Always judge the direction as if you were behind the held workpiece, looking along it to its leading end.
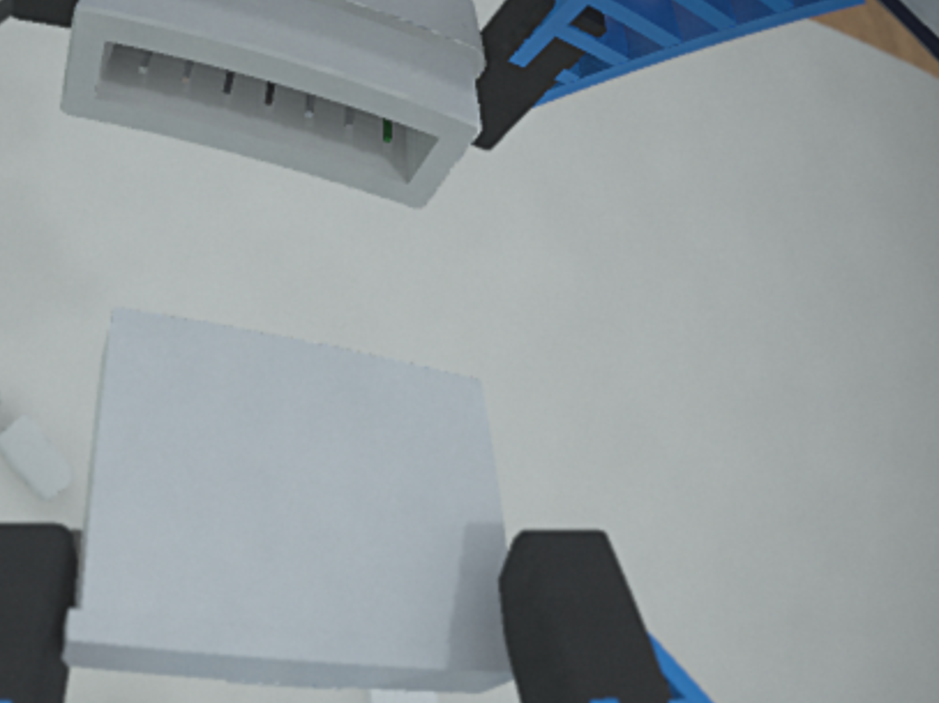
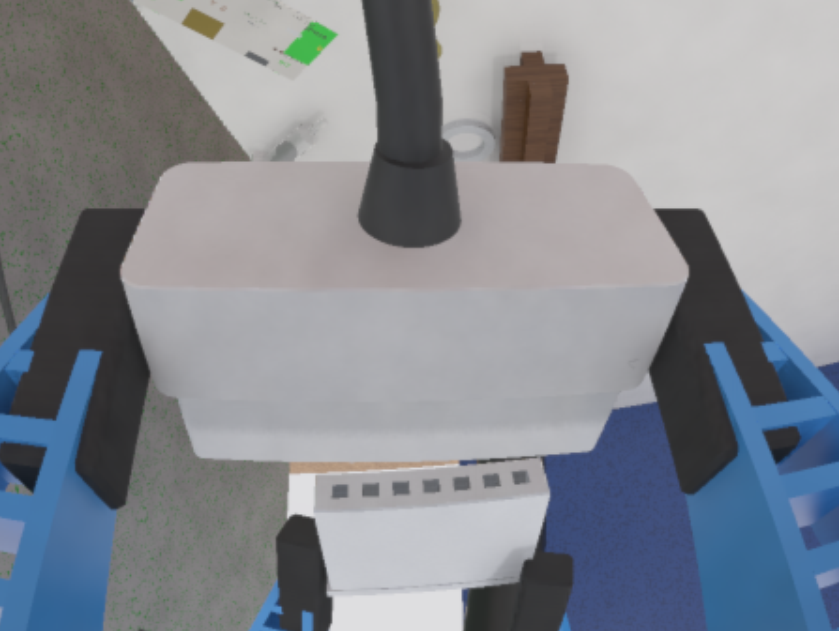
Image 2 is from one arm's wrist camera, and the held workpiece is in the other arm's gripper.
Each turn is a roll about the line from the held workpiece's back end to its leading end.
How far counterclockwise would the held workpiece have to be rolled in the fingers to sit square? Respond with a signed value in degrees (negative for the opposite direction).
15.5
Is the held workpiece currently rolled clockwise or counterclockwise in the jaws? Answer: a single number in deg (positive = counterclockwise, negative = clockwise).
-15.5
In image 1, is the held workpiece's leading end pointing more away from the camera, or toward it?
away
